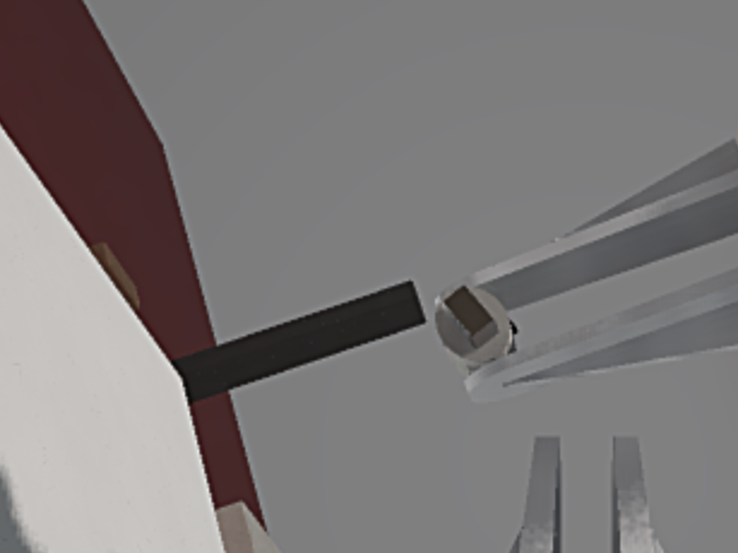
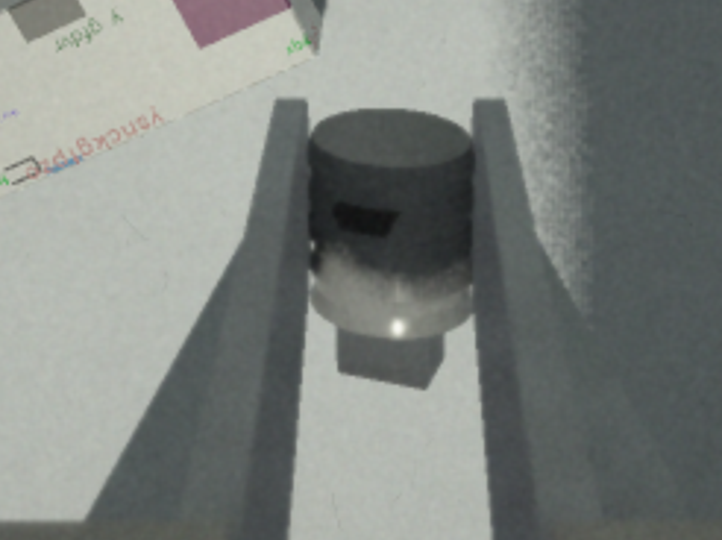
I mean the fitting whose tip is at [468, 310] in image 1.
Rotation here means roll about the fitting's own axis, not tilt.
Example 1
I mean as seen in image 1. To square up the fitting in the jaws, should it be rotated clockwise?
Yes
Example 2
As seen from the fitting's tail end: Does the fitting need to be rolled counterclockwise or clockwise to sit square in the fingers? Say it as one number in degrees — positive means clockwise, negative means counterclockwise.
-19
